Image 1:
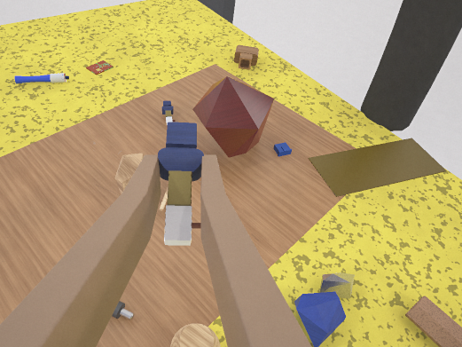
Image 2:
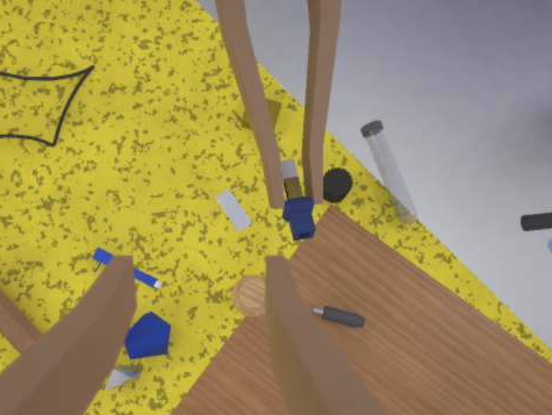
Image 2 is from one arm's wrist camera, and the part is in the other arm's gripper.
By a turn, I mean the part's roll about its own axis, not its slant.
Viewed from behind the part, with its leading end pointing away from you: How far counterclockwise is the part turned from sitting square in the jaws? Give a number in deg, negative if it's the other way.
-4.6
